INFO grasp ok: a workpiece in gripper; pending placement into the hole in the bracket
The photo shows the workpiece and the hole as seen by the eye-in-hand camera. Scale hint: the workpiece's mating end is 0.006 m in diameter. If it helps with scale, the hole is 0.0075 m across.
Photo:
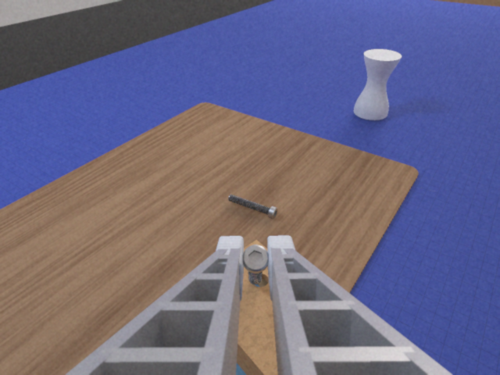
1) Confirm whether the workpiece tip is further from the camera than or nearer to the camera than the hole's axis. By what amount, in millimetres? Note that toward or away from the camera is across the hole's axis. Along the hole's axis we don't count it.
0.1 mm nearer
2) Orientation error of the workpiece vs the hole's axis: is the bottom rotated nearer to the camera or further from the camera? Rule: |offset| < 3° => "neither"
Further
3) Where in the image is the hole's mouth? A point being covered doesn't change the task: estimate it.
(260, 280)
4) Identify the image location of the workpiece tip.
(255, 278)
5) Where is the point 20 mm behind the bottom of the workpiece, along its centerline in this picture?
(255, 269)
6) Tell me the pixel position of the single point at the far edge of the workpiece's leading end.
(255, 271)
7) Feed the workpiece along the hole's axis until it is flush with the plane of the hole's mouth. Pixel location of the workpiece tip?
(255, 280)
